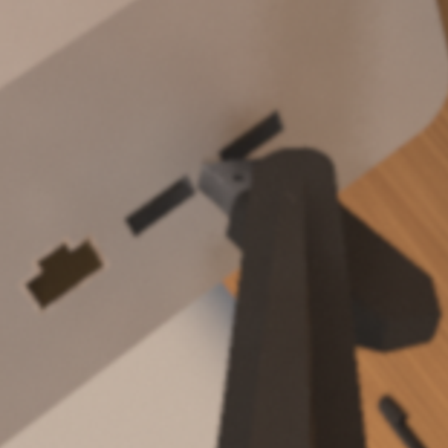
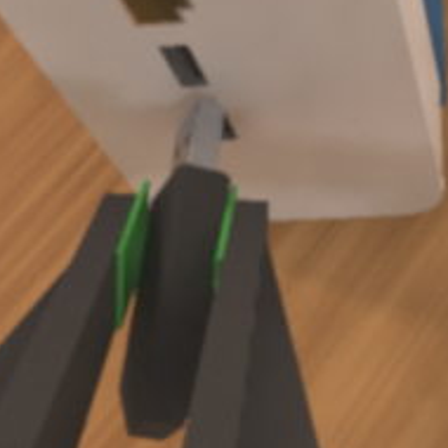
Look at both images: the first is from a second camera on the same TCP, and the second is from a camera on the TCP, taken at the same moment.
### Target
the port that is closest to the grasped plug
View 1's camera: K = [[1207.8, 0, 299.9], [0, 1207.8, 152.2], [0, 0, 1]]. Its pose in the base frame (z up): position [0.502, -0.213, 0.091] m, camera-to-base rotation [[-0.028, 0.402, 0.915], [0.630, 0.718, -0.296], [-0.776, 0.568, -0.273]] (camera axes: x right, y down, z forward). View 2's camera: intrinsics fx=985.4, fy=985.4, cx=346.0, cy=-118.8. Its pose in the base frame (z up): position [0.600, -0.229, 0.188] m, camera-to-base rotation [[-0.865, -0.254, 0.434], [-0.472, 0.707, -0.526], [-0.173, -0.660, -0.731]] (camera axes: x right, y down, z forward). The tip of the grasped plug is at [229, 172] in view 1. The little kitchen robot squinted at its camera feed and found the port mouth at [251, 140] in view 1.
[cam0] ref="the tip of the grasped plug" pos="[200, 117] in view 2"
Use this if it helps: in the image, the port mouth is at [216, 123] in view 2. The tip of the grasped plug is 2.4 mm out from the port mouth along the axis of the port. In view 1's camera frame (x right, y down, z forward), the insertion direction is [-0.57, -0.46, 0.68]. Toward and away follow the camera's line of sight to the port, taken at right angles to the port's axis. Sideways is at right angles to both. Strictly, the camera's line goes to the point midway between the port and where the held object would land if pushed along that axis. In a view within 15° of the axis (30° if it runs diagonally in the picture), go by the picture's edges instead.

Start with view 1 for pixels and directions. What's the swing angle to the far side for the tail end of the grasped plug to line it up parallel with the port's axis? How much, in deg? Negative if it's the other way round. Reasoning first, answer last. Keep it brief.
Leading end at [229, 172]
30 mm back along its center line: [341, 270]
If it were straight, that would be at [341, 270]
The difference has a component of 0.0 px to the near side
At about 4.24 px/mm, that's 0.0 / 4.24 = 0.0 mm
Its tail end leans asin(0.0 / 30) = 0° that way
=> 0

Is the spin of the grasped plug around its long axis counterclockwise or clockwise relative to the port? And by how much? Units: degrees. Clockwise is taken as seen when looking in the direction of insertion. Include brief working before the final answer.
Across its leading end, its midline runs from [226, 184] to [232, 159]
Matched to the port, that would run from [233, 181] to [225, 162]
So it's rolled about 35° clockwise
=> Clockwise, 35 deg

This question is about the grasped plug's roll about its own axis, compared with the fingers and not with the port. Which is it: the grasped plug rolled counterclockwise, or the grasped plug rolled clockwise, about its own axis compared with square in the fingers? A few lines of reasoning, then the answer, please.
Across its leading end, its midline runs from [226, 184] to [232, 159]
Square in the fingers, that would run from [231, 182] to [228, 161]
So it's rolled about 22° clockwise
=> Clockwise
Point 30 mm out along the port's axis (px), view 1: [363, 233]
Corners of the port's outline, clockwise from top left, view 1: [217, 151], [277, 109], [285, 129], [226, 172]
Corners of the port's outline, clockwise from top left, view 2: [192, 106], [220, 104], [239, 139], [212, 140]
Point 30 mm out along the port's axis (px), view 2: [191, 305]
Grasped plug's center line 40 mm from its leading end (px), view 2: [162, 382]
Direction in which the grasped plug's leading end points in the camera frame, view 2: [0.03, -0.75, 0.66]
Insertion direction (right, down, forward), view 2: [0.03, -0.75, 0.66]
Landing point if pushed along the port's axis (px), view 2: [202, 104]
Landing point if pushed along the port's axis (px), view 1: [222, 165]
